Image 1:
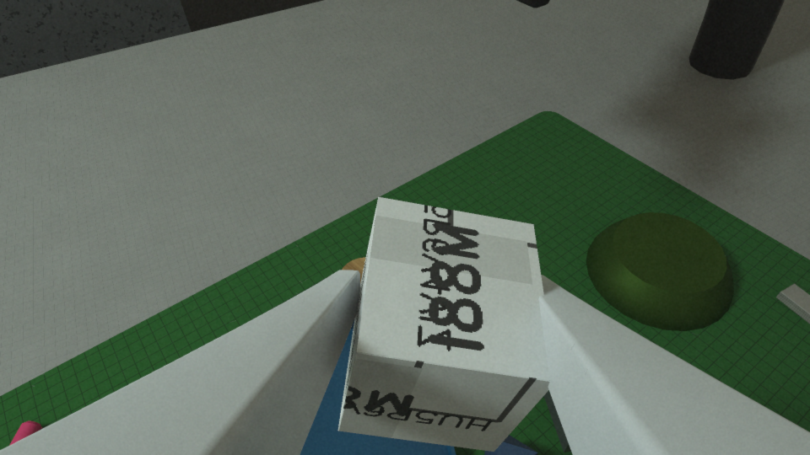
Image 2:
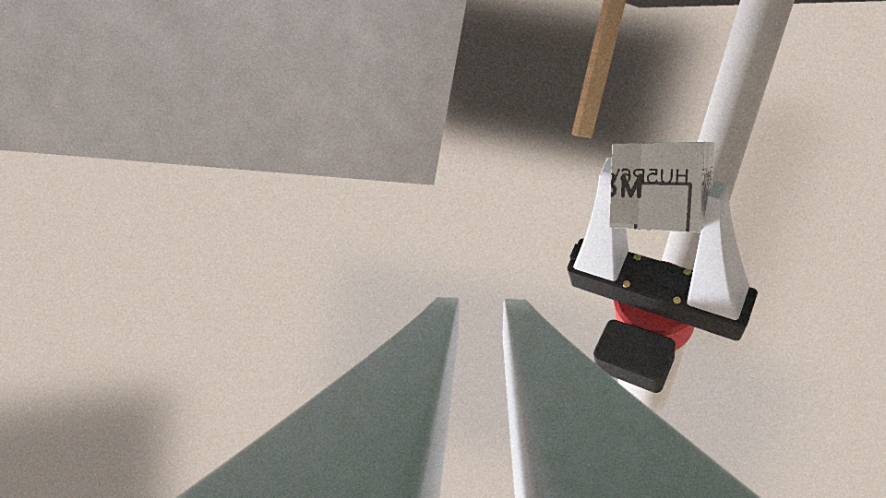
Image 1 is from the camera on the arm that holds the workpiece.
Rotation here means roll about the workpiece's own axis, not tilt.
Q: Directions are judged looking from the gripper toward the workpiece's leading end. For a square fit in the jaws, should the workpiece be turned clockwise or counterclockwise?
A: counterclockwise
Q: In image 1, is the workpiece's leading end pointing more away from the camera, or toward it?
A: away
